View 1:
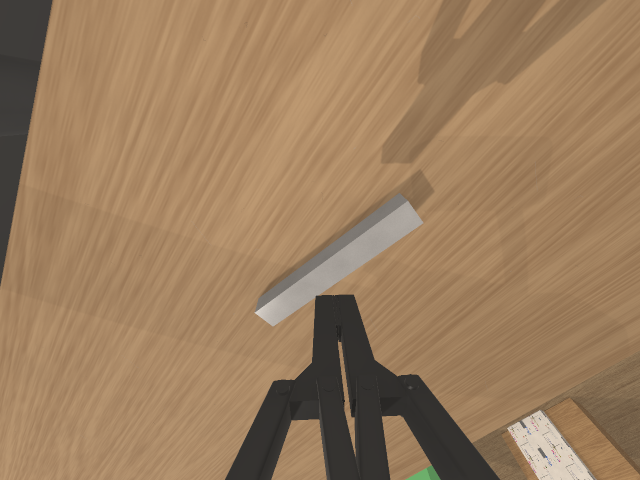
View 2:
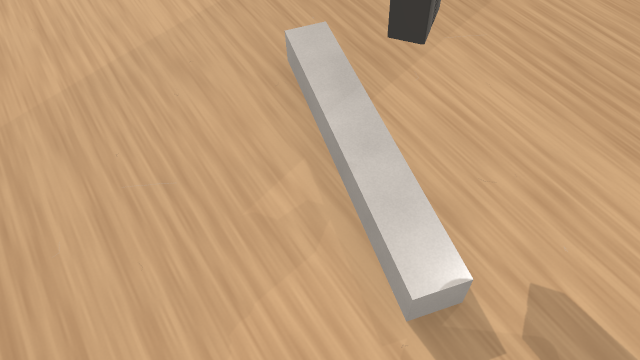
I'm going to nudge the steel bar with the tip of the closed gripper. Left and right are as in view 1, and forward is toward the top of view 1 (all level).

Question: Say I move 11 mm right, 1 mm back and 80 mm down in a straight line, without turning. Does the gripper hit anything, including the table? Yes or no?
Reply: Yes
